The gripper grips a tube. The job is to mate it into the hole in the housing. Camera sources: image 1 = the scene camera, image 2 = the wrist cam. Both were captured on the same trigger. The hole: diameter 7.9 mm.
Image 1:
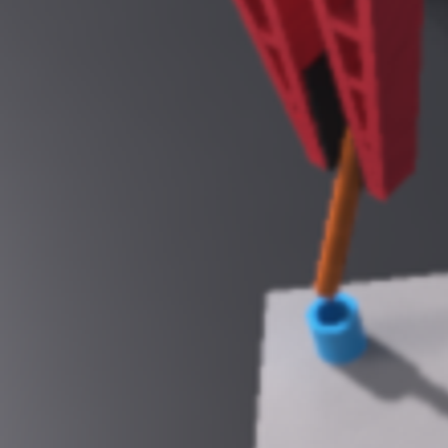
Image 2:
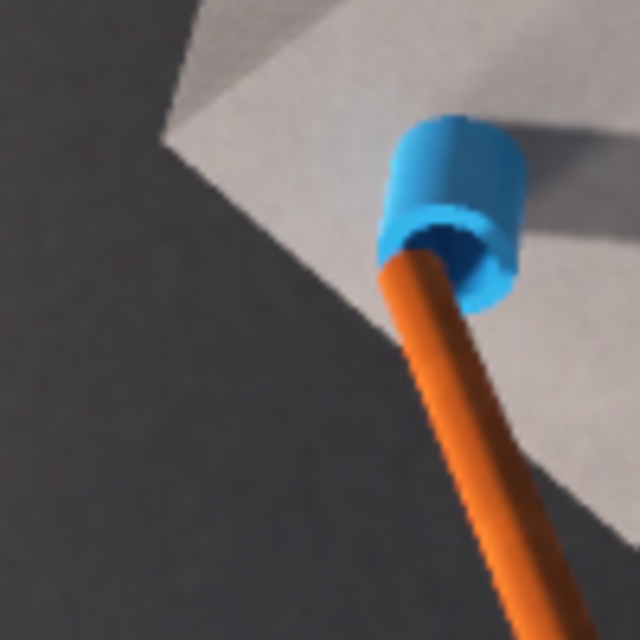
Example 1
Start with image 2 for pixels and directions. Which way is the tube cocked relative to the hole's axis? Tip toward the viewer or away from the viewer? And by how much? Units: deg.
away, 5 degrees
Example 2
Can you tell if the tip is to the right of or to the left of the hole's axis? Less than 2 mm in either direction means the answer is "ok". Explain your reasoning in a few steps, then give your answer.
Tip at (410, 275), hole at (447, 261)
Gap along the axis ≈ 4.3 mm
Pushed straight in, it lands at (416, 240)
Its miss has a component of 33.5 px to the left
Scale that way ≈ 12.32 px/mm
Offset = 33.5 / 12.32 = 2.7 mm
Final answer: left
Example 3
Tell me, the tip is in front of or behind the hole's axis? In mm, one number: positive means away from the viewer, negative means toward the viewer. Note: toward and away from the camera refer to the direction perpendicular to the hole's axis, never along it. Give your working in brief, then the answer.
Image 2: tip at (410, 275), hole at (447, 261)
Image 1: tip at (327, 289), hole at (332, 312)
Let g be the gap along the axis, d the offset away from image 2's camera, and s the offset to the right in image 2
s ≈ -2.7 mm
In image 2 it looks 1.5 mm out along the axis: 0.65 g + 0.76 d + 0.01 s = 1.5
In image 1 it looks 5.3 mm out along the axis: 0.66 g - 0.32 d - 0.68 s = 5.3
Solving: g = 4.4 mm, d = -1.8 mm
Final answer: -1.8
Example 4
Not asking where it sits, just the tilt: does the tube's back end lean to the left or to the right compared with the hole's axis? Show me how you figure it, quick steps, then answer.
Tip at (410, 275)
30 mm back along its center line: (516, 533)
If it were straight, that would be at (365, 550)
The difference has a component of 145.9 px to the right
At about 13.91 px/mm, that's 145.9 / 13.91 = 10.5 mm
Its back end leans asin(10.5 / 30) = 20° that way, so its tip points to the left
Final answer: right
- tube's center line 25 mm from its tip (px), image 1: (338, 236)
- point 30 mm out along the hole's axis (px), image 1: (306, 224)
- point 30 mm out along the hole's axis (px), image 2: (407, 528)
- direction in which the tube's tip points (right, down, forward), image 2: [-0.32, -0.75, 0.58]
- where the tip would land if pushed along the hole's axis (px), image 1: (331, 301)
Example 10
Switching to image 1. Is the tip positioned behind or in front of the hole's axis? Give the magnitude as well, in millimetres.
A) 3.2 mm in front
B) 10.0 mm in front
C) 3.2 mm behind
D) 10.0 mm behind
C
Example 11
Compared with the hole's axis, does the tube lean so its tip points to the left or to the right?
left
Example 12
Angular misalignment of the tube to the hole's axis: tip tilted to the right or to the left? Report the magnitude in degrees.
left, 12 degrees
